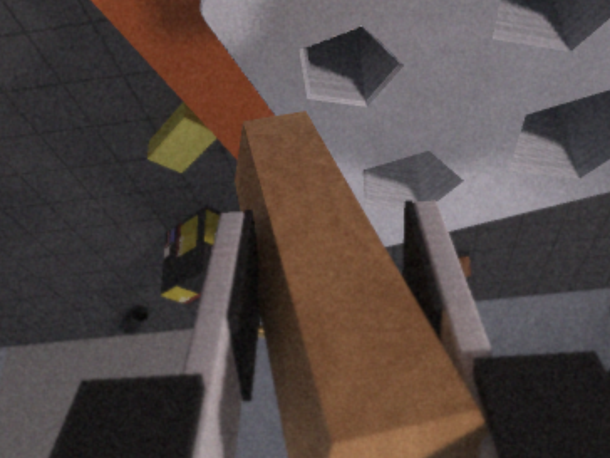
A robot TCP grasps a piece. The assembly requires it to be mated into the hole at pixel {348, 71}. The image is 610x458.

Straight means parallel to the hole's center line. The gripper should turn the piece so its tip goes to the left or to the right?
So the tip goes to the right.
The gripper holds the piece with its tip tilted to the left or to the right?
The tip is tilted to the left.
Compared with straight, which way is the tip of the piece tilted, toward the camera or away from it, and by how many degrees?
Away from the camera, 30°
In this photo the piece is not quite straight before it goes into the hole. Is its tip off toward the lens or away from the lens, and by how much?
Away from the lens, 30°
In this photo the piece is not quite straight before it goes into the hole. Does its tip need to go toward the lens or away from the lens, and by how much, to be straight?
Toward the lens, 30°
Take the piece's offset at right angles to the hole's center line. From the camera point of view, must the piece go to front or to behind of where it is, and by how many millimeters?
To front, 6 mm
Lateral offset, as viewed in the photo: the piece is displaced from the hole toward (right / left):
Left
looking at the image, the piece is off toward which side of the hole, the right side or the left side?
the left side
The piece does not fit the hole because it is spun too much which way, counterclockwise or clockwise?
clockwise
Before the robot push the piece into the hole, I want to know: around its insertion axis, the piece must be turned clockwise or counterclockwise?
Counterclockwise
